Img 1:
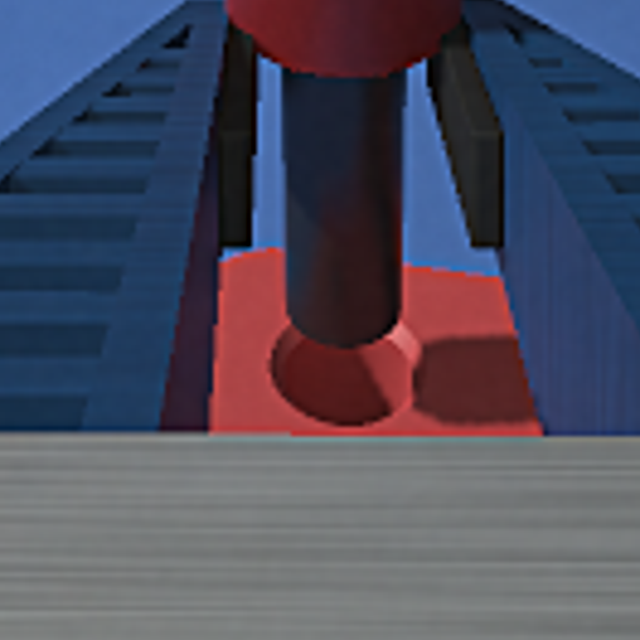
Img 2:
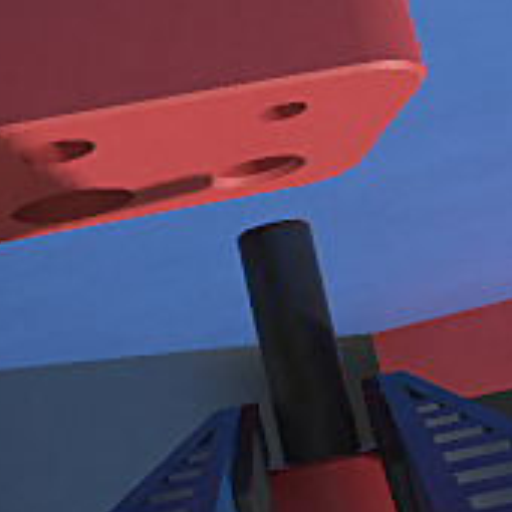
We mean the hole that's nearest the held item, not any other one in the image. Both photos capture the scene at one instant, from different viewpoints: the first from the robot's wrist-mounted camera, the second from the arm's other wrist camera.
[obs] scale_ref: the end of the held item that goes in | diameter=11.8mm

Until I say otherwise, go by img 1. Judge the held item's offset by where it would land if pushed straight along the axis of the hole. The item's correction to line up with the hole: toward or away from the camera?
Away
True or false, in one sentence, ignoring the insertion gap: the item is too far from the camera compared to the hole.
False, it is not too far from the camera.
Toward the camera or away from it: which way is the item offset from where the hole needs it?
Toward
